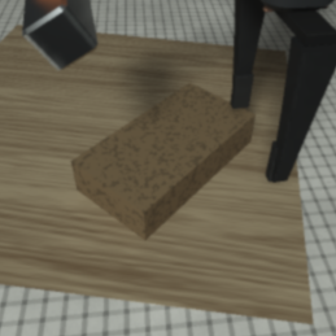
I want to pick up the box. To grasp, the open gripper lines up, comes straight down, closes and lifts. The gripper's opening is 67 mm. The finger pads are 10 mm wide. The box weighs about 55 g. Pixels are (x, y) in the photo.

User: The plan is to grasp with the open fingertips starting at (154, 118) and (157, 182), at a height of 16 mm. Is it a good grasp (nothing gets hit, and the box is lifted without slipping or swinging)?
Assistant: No.
